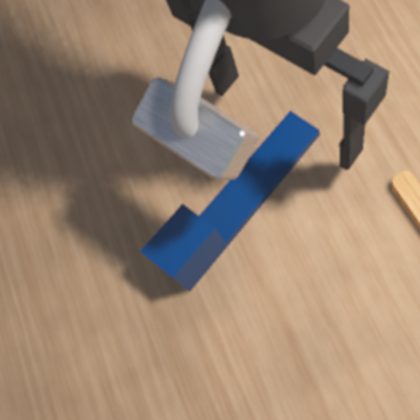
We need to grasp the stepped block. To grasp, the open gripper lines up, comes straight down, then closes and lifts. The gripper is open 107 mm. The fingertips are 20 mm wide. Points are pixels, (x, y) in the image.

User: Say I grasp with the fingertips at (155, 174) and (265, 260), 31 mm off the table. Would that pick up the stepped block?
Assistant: Yes
